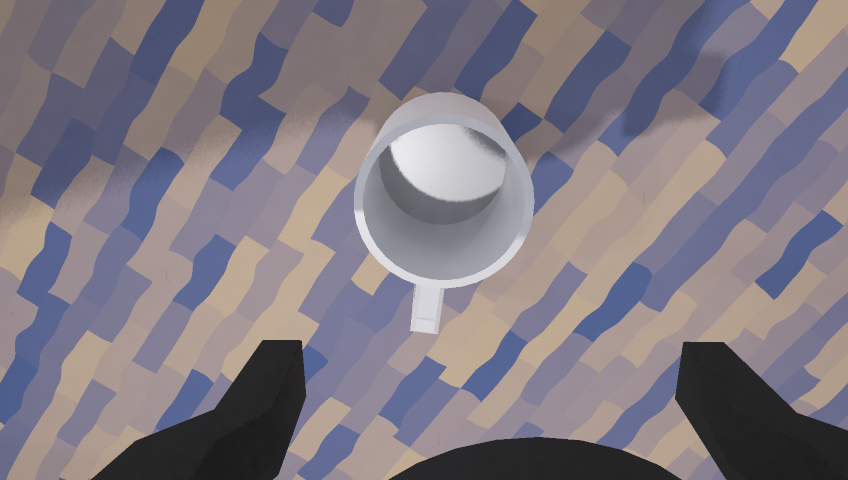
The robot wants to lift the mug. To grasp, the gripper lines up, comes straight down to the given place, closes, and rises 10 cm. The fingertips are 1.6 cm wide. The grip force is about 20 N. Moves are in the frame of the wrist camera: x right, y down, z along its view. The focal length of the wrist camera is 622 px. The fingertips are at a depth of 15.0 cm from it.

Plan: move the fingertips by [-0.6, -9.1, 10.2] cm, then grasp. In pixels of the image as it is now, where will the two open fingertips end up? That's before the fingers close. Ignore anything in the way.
[337, 91] and [560, 90]

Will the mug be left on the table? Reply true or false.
true
